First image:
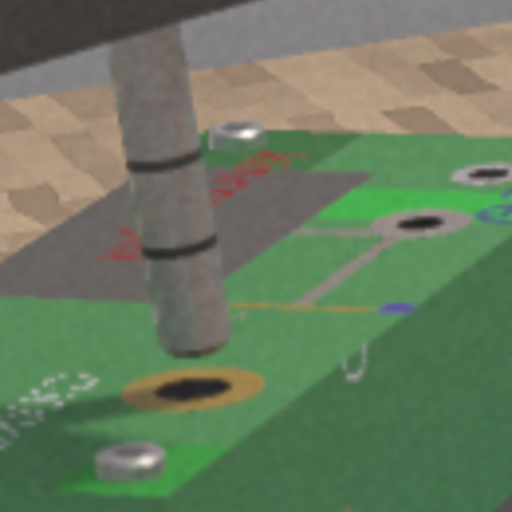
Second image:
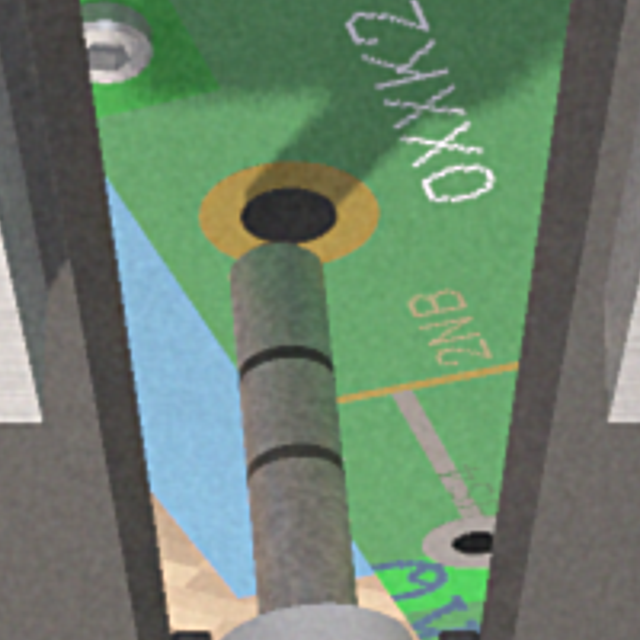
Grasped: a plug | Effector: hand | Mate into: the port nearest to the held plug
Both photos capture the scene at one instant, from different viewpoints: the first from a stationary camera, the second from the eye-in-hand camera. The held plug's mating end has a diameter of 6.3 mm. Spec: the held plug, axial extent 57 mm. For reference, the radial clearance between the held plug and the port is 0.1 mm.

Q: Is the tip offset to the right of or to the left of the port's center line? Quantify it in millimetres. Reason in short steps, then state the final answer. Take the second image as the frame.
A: Tip at (275, 261), port at (289, 216)
Gap along the axis ≈ 3.6 mm
Pushed straight in, it lands at (274, 216)
Its miss has a component of 14.9 px to the left
Scale that way ≈ 14.77 px/mm
Offset = 14.9 / 14.77 = 1.0 mm
Answer: Left, 1.0 mm
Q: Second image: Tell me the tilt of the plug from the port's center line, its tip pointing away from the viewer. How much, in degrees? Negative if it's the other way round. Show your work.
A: If it were straight, the plug would be seen about 56° from end-on
It's seen about 53° from end-on
Its tail end leans 56 - 53 = 3° toward the viewer, so its tip points away from the viewer
Answer: +3
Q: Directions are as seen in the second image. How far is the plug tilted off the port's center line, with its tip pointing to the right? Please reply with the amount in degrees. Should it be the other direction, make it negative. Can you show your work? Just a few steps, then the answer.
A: Tip at (275, 261)
20 mm back along its center line: (299, 517)
If it were straight, that would be at (282, 527)
The difference has a component of 17.2 px to the right
At about 15.55 px/mm, that's 17.2 / 15.55 = 1.1 mm
Its tail end leans asin(1.1 / 20) = 3° that way, so its tip points to the left
Answer: -3
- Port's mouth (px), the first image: (192, 389)
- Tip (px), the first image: (197, 350)
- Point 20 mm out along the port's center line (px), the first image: (172, 159)
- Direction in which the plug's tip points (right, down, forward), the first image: [0.17, 0.91, 0.36]
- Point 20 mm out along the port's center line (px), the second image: (296, 477)
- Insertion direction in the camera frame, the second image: [-0.03, -0.94, 0.34]
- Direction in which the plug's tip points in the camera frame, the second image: [-0.09, -0.92, 0.39]
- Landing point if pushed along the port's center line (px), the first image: (201, 391)
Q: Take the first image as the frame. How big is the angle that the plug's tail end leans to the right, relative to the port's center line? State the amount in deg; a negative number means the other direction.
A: -5
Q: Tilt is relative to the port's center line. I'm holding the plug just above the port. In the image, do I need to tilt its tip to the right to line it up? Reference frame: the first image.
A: No
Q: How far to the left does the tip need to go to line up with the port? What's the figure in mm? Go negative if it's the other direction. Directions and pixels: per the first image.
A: +0.7
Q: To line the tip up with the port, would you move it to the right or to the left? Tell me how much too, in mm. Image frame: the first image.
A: Left, 0.7 mm
